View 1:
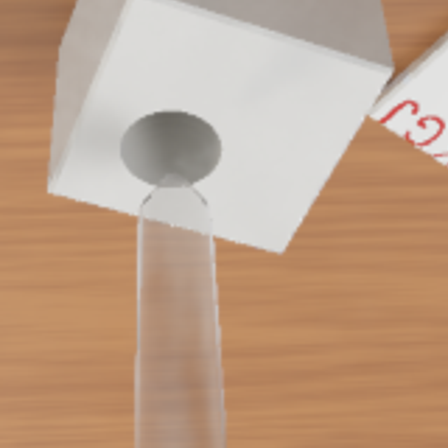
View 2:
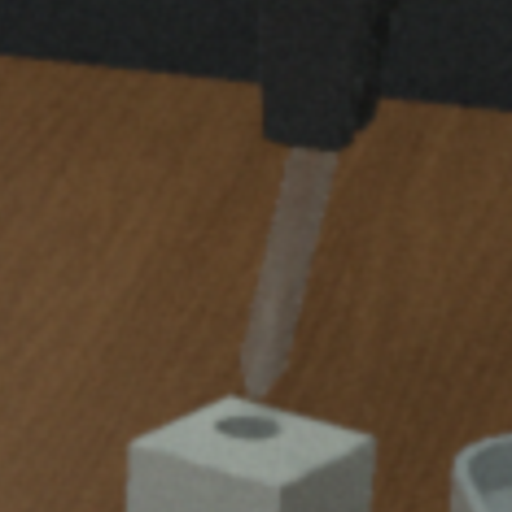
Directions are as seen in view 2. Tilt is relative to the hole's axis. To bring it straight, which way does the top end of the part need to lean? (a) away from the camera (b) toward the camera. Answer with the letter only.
a
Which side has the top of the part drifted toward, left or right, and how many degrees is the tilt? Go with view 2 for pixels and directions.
Right, 9°
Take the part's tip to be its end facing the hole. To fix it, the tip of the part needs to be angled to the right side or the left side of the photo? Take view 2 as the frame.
It needs to be angled to the right side.
